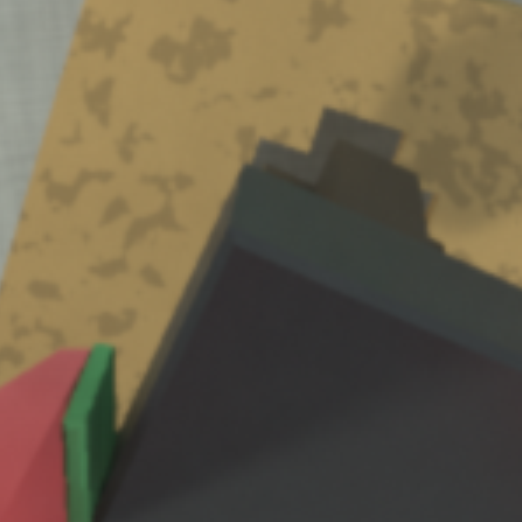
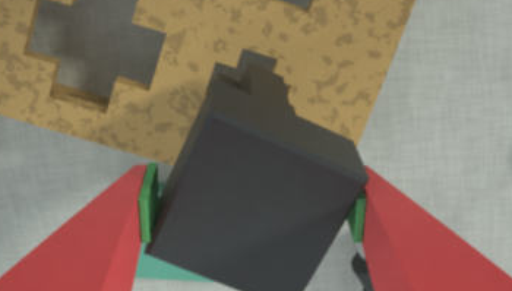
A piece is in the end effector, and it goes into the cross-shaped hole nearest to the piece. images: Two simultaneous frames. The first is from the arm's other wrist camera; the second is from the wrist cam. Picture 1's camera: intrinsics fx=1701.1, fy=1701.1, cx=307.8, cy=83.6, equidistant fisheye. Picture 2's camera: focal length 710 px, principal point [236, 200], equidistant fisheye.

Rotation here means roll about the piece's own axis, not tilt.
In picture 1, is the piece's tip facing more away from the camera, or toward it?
Away
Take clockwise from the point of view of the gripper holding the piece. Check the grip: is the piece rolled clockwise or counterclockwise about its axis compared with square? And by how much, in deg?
Clockwise, 24.7 degrees
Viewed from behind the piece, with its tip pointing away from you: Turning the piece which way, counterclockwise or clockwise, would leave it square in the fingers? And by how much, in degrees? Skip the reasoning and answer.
Counterclockwise, 24.7 degrees
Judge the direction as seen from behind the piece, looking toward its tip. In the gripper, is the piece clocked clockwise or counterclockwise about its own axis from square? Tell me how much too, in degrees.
Clockwise, 24.7 degrees
